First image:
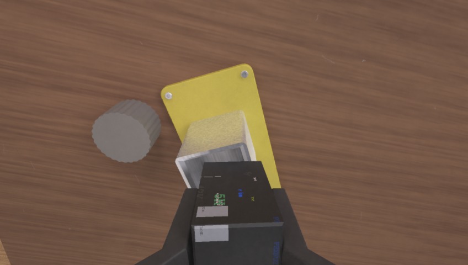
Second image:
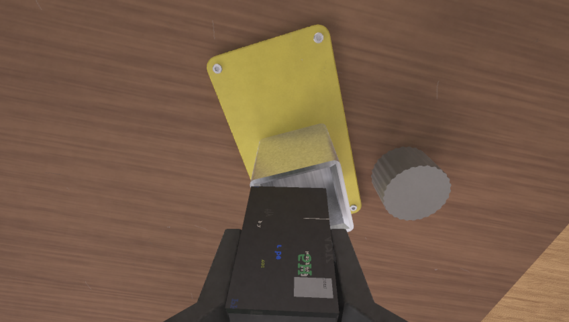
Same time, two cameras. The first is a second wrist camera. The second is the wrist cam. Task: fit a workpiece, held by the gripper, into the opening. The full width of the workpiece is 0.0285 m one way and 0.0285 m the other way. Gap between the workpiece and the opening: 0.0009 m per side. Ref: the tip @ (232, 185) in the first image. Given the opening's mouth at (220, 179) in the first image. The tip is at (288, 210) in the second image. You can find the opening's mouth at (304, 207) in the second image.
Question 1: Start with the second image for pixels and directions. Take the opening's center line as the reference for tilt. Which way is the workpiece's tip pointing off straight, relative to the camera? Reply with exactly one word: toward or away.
toward
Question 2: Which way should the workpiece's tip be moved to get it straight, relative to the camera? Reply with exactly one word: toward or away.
away
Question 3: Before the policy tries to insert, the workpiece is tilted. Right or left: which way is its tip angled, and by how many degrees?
Right, 3 degrees
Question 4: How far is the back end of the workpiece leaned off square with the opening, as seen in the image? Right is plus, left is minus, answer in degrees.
-3°
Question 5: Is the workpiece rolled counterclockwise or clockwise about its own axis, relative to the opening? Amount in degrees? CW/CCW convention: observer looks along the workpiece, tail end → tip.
clockwise, 16°
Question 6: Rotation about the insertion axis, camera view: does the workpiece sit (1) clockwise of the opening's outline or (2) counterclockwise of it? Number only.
1
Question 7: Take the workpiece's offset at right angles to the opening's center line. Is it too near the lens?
Yes
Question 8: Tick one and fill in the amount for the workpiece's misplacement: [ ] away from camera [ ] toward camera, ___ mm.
Toward camera, 2 mm
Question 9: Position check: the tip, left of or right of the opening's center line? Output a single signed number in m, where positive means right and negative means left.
-0.007
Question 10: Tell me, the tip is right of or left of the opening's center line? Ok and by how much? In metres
left, 0.007 m
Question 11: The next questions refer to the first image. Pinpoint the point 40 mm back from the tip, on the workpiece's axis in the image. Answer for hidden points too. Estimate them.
(236, 245)
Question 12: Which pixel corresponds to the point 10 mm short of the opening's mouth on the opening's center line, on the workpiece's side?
(219, 192)
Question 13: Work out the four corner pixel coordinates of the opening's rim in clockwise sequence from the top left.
(183, 162), (240, 149), (254, 194), (202, 204)
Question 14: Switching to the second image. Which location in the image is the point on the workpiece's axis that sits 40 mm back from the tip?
(283, 311)
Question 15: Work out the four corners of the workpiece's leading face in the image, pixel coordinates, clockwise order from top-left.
(253, 186), (323, 188), (318, 232), (258, 230)
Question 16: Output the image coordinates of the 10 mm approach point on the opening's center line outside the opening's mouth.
(305, 222)
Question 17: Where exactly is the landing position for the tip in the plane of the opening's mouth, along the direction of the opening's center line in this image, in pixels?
(288, 205)
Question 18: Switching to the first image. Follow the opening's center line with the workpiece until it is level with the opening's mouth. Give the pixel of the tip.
(232, 180)
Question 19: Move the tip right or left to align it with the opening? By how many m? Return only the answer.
left, 0.007 m
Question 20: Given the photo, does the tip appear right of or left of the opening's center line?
right
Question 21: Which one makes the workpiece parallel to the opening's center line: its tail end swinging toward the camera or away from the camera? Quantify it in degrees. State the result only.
away, 10°
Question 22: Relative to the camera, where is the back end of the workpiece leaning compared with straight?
Toward the camera
